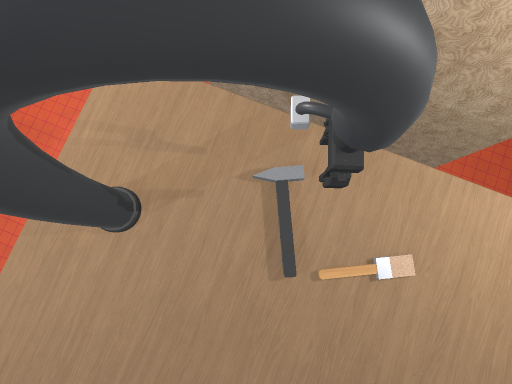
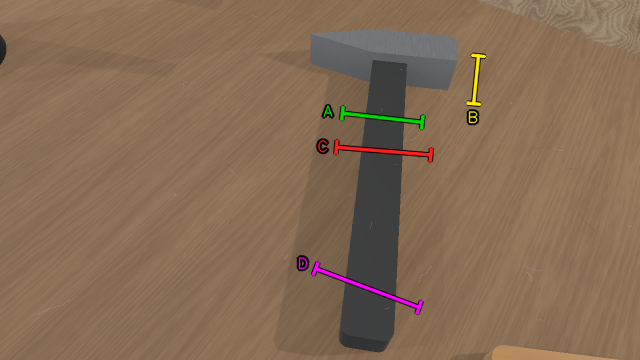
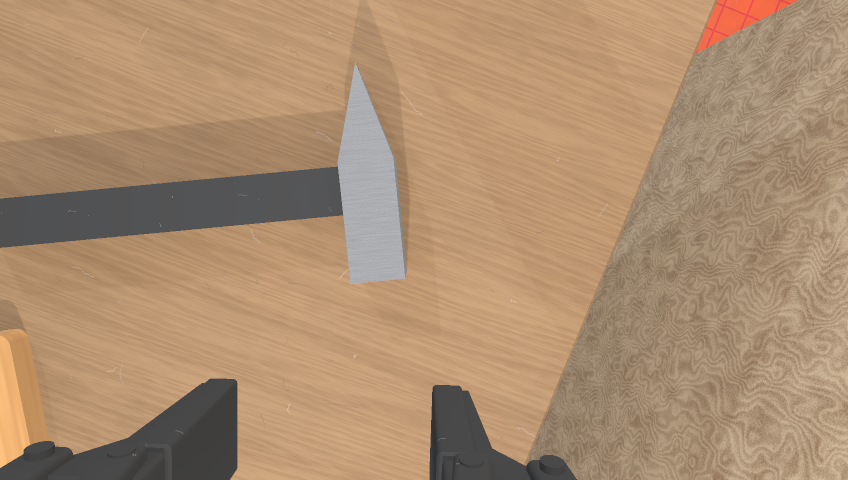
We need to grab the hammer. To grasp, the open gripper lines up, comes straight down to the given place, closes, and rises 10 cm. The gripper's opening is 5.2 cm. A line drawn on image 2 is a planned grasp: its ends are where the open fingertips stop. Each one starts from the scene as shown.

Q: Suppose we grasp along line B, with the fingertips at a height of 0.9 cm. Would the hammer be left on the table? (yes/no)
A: yes

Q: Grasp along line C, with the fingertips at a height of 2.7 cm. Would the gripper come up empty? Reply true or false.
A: true

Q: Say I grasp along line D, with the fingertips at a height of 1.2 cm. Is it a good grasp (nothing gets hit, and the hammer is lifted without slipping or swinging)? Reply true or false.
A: false
